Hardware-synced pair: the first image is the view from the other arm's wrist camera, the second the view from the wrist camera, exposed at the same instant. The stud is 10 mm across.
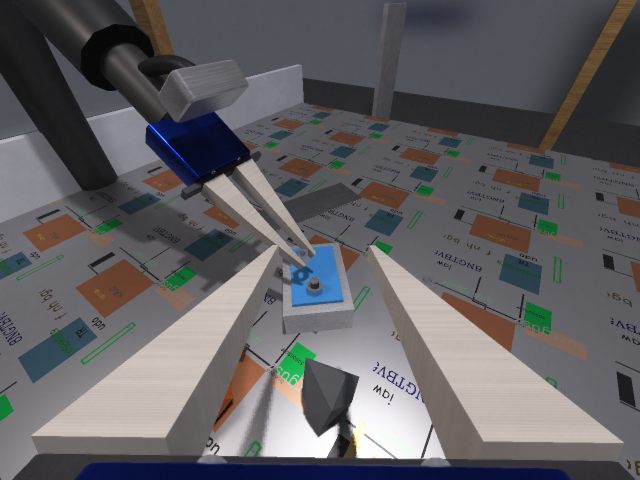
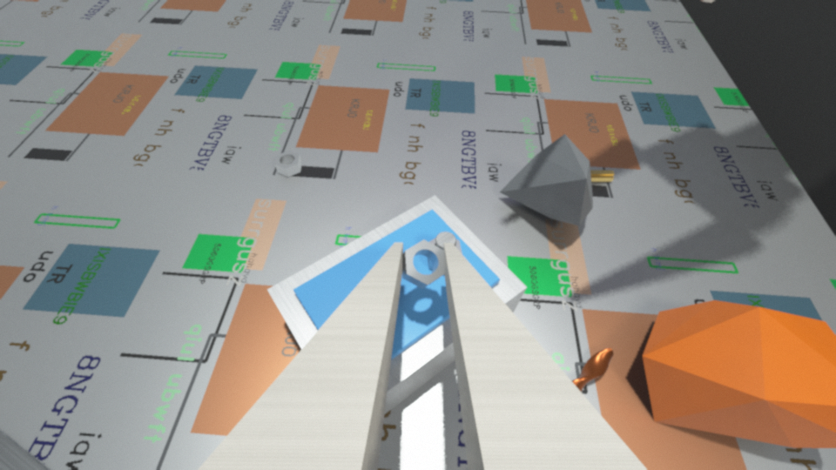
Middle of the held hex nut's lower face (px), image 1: (303, 259)
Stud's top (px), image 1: (314, 280)
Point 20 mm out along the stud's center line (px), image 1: (313, 267)
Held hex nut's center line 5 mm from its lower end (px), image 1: (302, 256)
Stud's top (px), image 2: (445, 239)
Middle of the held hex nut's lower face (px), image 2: (420, 267)
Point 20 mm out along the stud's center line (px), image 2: (449, 212)
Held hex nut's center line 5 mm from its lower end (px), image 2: (423, 264)
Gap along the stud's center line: 9.2 mm
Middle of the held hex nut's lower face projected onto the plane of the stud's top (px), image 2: (420, 277)
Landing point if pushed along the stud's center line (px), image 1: (304, 265)

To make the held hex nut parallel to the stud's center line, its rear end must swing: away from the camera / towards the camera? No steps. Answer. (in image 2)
Away

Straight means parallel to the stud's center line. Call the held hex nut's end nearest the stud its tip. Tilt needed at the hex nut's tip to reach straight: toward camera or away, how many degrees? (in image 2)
Toward, 15°

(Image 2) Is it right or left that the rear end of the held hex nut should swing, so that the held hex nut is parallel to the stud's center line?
Left

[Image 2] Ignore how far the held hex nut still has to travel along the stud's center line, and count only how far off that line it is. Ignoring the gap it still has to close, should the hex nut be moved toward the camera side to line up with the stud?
No
